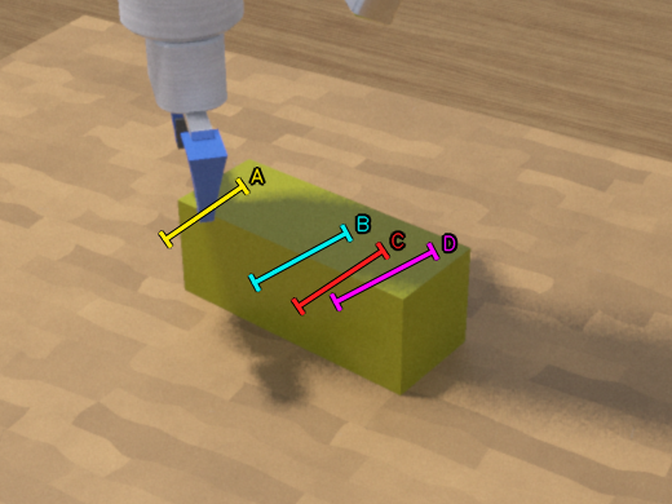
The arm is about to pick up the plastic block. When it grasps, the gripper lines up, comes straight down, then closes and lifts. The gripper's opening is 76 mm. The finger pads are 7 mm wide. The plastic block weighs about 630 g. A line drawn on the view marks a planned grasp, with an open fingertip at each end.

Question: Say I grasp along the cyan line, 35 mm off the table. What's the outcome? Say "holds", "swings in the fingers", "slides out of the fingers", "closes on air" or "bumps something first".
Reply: holds
